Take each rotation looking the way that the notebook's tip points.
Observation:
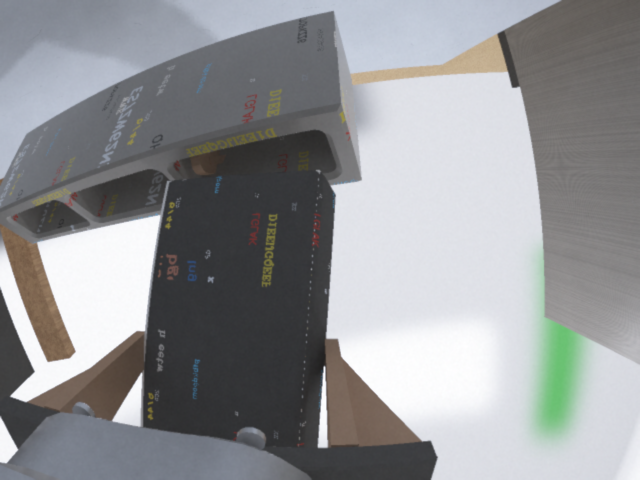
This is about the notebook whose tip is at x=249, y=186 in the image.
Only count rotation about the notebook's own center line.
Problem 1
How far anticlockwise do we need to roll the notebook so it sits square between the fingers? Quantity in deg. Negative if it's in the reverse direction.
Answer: -15.2
